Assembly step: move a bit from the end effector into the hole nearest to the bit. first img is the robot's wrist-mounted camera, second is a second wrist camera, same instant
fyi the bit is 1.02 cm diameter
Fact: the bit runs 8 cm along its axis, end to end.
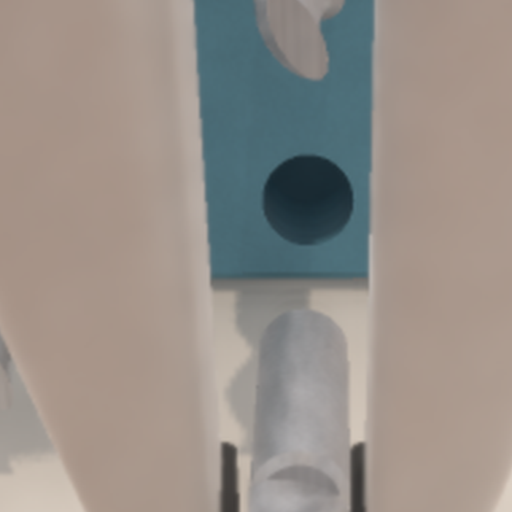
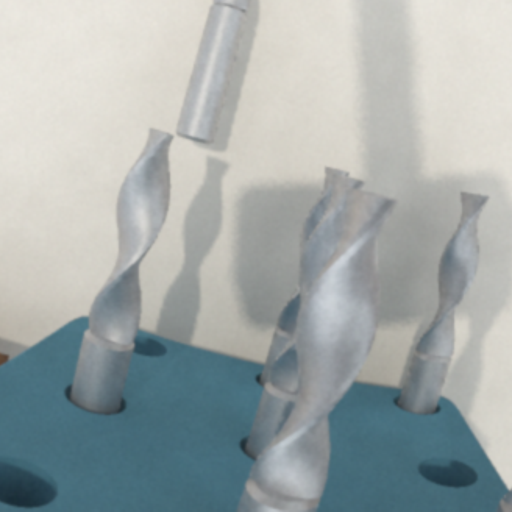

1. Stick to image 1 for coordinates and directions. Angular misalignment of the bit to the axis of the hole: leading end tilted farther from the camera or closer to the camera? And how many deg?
closer, 2°
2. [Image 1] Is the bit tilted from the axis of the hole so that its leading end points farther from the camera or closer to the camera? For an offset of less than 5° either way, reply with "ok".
ok
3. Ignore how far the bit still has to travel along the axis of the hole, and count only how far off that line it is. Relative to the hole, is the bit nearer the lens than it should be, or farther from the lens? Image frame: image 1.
Nearer
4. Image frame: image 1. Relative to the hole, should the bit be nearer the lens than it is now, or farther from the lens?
Farther
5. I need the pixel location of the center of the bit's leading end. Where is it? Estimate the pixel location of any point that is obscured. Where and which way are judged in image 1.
(303, 347)
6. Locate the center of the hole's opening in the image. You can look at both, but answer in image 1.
(307, 200)
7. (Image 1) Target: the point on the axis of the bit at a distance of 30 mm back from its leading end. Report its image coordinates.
(300, 472)
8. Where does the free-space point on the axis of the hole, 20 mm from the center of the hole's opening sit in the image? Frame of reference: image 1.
(306, 249)
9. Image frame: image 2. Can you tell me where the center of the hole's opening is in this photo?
(143, 345)
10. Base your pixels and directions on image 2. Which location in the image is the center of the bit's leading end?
(193, 140)
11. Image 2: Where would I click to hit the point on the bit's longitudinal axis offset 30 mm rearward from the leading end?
(223, 29)
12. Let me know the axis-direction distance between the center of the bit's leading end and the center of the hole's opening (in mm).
58.9 mm
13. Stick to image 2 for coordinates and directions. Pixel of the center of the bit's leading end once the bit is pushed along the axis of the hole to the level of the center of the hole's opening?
(140, 348)
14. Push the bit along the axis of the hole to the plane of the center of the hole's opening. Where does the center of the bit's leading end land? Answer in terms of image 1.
(307, 185)
